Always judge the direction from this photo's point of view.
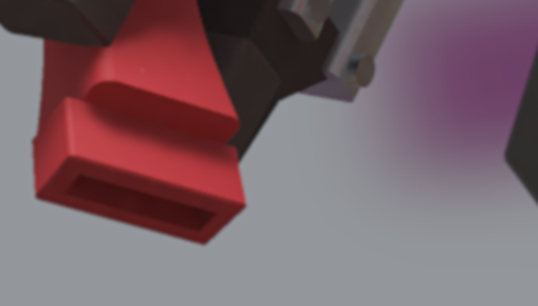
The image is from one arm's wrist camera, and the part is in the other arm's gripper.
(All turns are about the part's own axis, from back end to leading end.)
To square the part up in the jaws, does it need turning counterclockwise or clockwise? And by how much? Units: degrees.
31° clockwise
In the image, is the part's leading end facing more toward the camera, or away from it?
Toward
